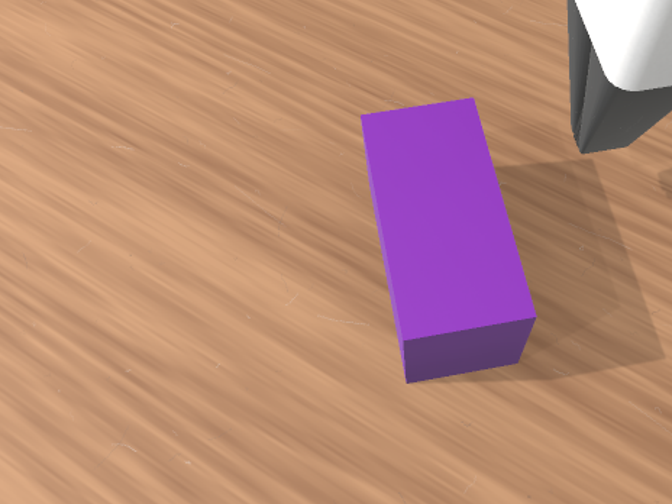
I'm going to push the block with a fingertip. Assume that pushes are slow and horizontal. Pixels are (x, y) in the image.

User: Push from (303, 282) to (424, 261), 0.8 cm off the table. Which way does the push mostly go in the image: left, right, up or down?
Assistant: right

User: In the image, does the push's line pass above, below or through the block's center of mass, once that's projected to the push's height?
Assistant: Through it

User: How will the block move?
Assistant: It slides along with almost no turn.
